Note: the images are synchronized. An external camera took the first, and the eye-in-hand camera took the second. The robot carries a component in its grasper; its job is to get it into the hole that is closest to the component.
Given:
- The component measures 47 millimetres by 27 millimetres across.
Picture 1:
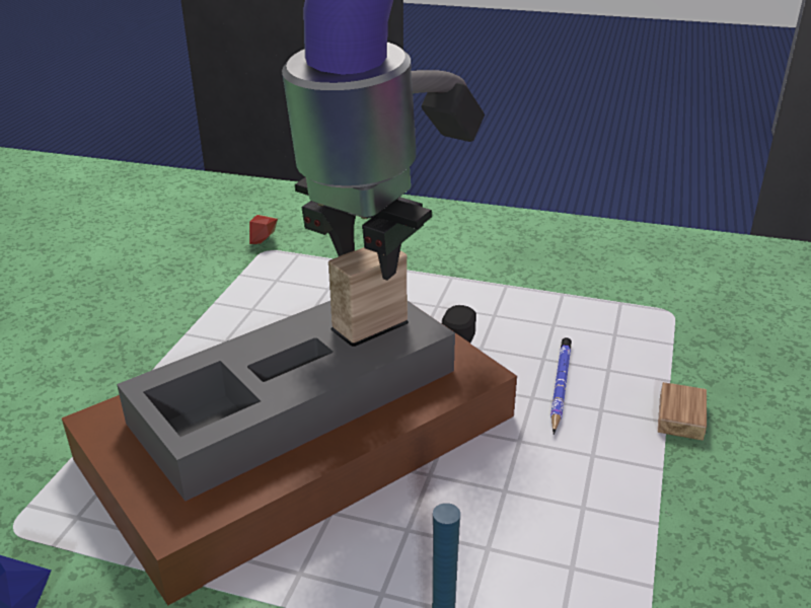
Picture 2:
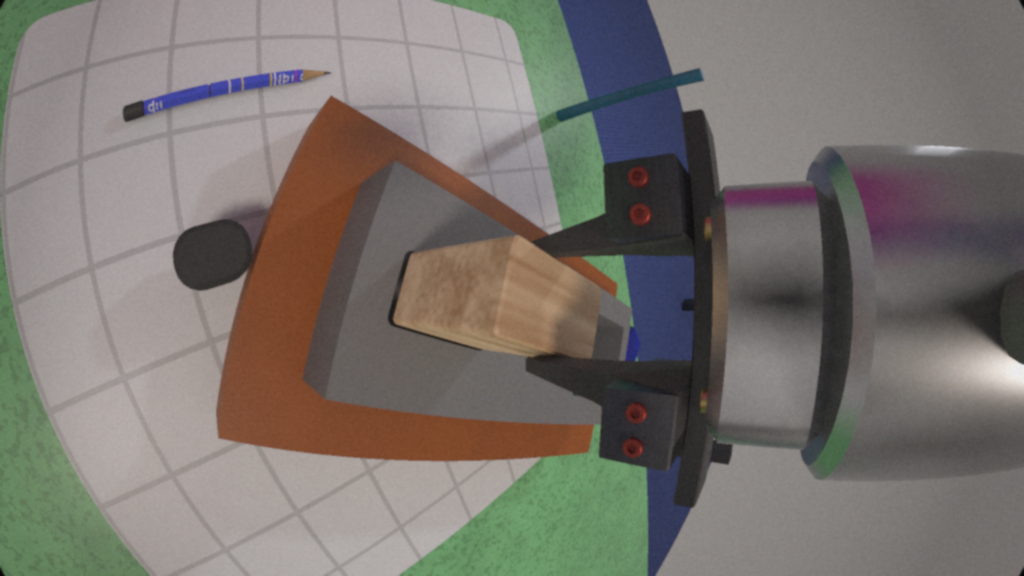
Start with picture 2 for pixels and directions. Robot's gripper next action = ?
It's lined up and straight, so push it straight in.
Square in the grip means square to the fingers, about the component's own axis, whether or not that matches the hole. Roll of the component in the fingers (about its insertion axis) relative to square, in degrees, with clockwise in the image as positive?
17°
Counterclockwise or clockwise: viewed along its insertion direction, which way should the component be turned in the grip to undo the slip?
It should be turned counterclockwise in the grip.
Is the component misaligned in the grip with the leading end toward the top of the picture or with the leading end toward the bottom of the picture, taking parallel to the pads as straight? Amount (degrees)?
down, 1 degree
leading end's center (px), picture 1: x=369, y=323
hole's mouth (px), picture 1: x=369, y=325
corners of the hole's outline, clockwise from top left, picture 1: x=328, y=328, x=385, y=305, x=410, y=322, x=352, y=347
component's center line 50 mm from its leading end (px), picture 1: x=367, y=260
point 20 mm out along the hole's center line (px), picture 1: x=369, y=301
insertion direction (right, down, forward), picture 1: [0.01, 0.84, 0.54]
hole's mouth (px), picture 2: x=447, y=304
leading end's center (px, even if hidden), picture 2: x=450, y=304
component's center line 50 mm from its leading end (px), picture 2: x=553, y=307
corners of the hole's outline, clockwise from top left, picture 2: x=406, y=248, x=497, y=288, x=483, y=352, x=385, y=324
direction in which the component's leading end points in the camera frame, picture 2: [-0.73, 0.02, 0.69]
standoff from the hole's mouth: 1.9 mm
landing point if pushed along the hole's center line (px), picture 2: x=447, y=304
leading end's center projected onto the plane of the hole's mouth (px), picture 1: x=369, y=325
